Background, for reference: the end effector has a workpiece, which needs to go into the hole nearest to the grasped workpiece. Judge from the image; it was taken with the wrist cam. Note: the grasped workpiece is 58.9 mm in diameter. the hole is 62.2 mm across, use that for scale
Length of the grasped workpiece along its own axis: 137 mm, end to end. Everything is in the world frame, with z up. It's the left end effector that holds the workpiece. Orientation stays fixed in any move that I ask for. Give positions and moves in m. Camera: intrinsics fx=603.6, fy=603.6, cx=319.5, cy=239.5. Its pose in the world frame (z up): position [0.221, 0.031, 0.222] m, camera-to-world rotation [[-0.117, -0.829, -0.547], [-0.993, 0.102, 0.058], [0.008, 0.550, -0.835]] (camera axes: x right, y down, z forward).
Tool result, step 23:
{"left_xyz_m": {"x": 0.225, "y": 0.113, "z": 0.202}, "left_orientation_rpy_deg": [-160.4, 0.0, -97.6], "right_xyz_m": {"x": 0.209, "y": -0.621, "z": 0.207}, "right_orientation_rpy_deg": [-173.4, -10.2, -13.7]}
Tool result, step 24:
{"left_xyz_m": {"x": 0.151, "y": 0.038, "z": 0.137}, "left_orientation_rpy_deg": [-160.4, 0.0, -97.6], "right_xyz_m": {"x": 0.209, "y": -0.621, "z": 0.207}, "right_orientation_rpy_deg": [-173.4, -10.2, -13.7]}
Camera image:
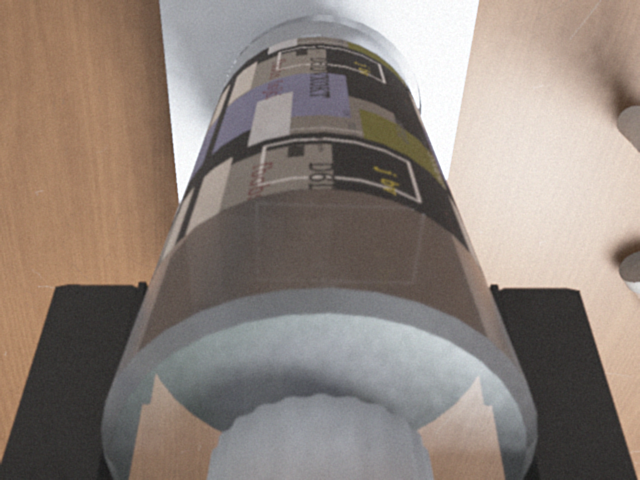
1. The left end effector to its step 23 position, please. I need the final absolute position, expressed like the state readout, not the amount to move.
{"x": 0.225, "y": 0.113, "z": 0.202}
